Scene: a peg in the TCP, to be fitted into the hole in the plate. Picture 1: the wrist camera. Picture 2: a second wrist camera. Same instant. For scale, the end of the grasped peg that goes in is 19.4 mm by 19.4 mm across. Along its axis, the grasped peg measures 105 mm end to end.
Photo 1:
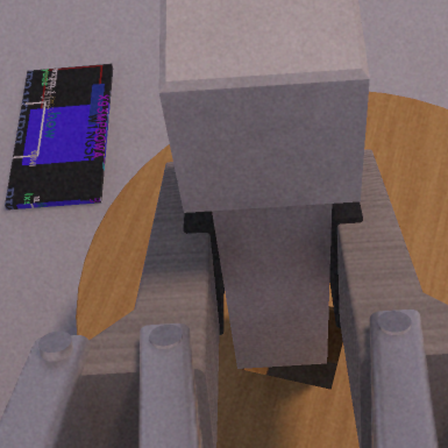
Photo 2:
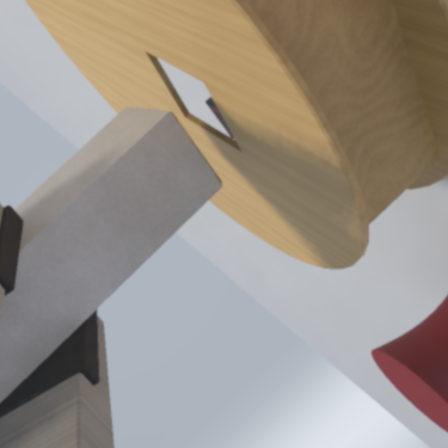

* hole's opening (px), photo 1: (297, 339)
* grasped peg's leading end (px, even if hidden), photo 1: (279, 326)
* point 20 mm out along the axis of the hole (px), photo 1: (292, 293)
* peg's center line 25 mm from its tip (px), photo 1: (276, 274)
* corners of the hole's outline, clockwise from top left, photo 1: (266, 293), (351, 310), (331, 389), (242, 369)
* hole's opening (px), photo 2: (193, 101)
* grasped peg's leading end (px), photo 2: (175, 142)
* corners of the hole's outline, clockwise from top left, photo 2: (144, 50), (203, 82), (242, 152), (184, 117)
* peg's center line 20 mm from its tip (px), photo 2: (105, 208)
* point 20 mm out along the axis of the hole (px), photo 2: (121, 167)
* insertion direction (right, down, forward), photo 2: [0.73, -0.68, 0.05]
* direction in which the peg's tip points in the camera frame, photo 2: [0.72, -0.68, 0.15]
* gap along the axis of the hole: 8.4 mm
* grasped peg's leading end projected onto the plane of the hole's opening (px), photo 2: (205, 115)
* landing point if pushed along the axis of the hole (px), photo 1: (281, 344)
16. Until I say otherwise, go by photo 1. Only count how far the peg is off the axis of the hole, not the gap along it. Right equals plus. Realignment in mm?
3.7 mm
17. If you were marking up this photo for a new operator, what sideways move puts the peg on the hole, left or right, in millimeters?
Right, 3.7 mm
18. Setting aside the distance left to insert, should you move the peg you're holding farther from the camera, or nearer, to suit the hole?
Farther
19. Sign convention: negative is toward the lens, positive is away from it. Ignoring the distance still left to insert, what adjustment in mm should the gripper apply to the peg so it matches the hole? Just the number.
0.9
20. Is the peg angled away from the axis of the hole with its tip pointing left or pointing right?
left
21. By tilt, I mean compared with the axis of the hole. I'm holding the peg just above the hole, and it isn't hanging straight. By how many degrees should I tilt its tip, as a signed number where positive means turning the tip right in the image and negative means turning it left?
2°
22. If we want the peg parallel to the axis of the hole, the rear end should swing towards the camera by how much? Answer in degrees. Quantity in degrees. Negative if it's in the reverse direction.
-6
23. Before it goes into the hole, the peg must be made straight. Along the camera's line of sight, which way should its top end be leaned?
Away from the camera
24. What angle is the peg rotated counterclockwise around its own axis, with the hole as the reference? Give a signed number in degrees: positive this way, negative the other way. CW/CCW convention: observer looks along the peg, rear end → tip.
18
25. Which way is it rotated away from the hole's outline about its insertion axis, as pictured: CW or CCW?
CCW
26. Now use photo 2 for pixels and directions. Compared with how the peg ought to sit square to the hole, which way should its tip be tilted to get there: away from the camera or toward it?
Toward it
